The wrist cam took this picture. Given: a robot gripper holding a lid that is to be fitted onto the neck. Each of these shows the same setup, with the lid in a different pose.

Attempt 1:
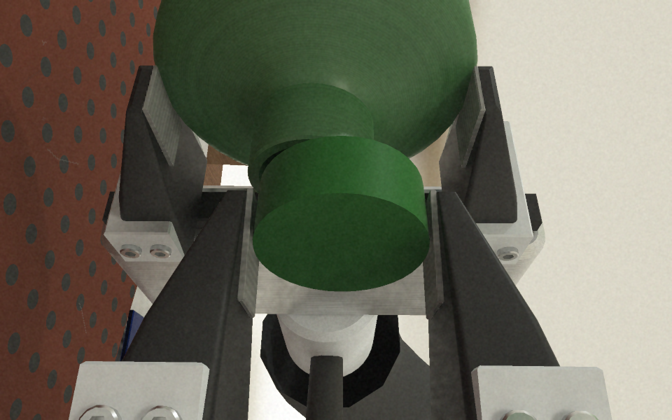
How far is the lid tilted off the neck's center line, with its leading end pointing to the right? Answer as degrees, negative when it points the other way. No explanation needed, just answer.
0
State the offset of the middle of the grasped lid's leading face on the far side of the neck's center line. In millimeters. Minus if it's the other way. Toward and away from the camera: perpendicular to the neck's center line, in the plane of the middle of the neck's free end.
-0.8

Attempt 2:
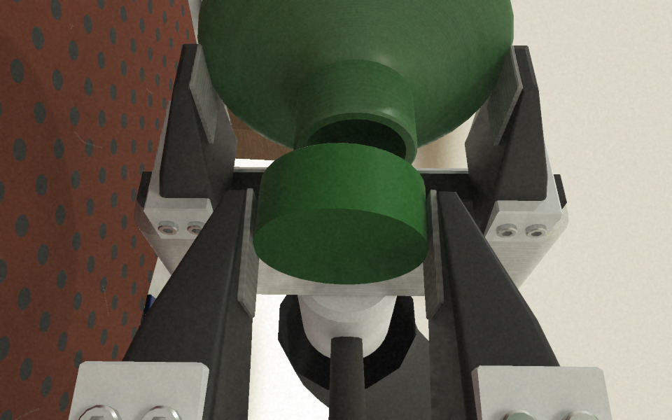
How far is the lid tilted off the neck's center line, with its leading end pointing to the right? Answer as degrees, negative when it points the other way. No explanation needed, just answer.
2
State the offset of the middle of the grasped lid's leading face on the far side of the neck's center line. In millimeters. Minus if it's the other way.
-0.9

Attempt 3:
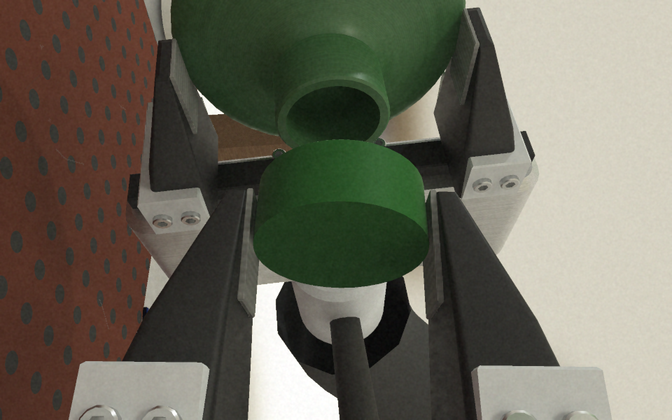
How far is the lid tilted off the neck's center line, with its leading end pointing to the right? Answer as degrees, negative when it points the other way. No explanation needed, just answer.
7
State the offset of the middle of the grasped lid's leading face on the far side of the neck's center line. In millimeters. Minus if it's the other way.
-2.5
